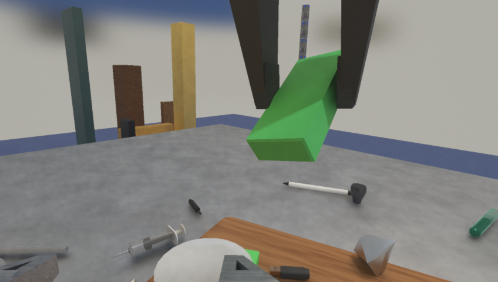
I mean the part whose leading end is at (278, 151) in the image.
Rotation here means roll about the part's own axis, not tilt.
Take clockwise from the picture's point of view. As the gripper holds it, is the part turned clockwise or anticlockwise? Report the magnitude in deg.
anticlockwise, 13°

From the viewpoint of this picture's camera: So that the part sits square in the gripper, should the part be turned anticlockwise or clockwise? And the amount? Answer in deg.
clockwise, 13°
